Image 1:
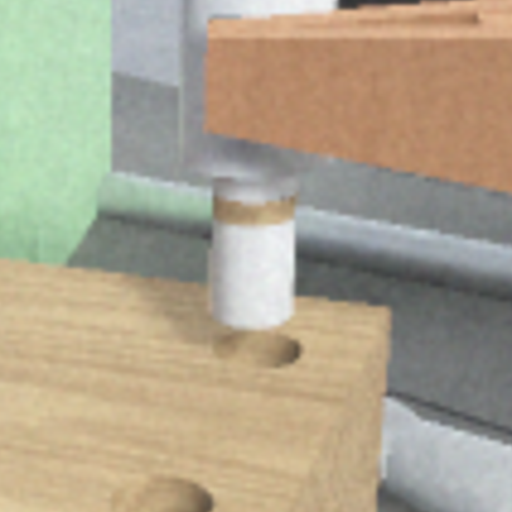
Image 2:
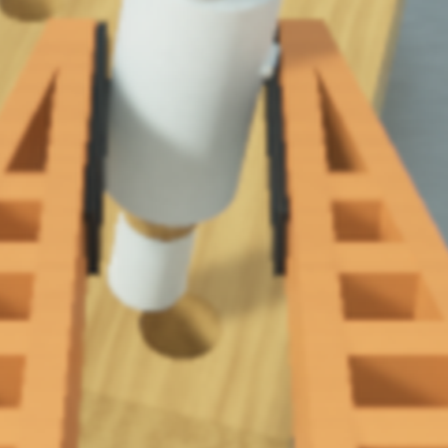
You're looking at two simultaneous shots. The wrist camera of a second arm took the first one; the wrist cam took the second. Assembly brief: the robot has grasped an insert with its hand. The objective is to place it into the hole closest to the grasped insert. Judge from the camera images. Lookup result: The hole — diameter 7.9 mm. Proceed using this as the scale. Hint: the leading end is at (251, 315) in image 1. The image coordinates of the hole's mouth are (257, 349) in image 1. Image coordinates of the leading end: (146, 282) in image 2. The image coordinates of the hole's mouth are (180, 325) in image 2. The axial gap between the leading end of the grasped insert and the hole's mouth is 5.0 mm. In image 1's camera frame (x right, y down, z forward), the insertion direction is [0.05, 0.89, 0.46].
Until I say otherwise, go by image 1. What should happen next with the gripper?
Tilt the insert's top 5° towards the camera, pivoting on its leading end. Move the insert 1 mm right and 3 mm away from the camera. Then guide it straight in.
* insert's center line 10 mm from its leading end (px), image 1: (253, 204)
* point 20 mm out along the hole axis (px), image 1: (265, 138)
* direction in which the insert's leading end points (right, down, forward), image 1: [0.05, 0.92, 0.38]
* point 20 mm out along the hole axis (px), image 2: (195, 172)
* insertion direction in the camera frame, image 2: [-0.06, 0.81, 0.58]
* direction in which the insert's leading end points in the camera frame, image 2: [-0.15, 0.81, 0.57]
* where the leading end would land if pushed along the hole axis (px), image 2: (144, 318)
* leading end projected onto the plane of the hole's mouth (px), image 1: (249, 366)
